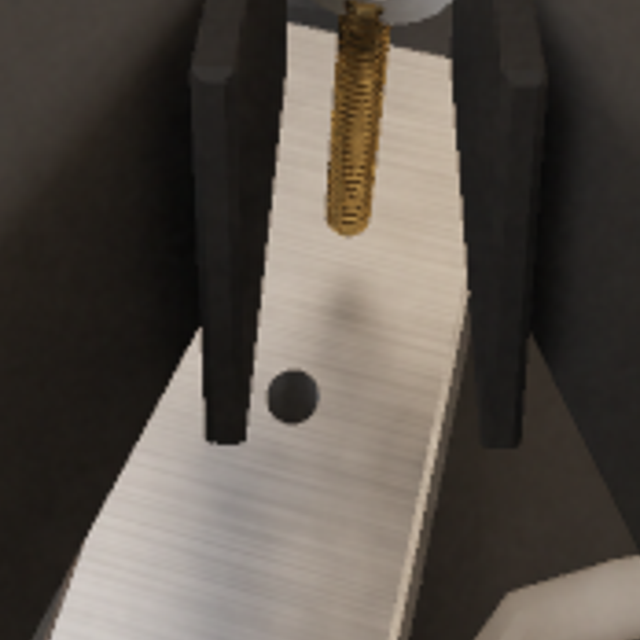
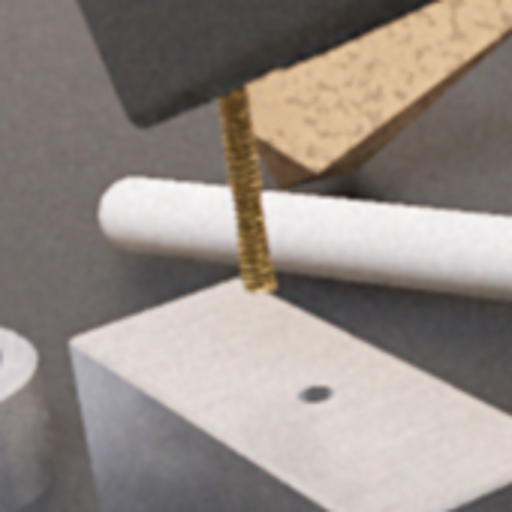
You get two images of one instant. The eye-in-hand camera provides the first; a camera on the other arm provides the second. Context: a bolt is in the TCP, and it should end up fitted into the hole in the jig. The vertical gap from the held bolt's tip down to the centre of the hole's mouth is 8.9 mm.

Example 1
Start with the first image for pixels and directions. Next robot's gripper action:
Swing the bolt's top 3° to the left and 4° nearer to the camera, pivoting on its tip. Shift the bolt 0.54 cm to the left and 1.13 cm nearer to the camera. Then guide it straight in.
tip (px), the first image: (347, 217)
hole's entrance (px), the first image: (292, 396)
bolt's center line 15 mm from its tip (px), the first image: (356, 115)
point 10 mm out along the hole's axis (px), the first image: (288, 349)
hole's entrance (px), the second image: (315, 394)
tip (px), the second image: (259, 289)
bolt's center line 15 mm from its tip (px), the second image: (242, 164)
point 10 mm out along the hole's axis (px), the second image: (307, 314)
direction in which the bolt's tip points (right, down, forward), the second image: [0.13, 0.89, 0.44]
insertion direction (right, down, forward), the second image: [0.11, 0.85, 0.52]
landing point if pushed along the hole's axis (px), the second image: (268, 357)
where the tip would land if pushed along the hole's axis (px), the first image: (348, 262)
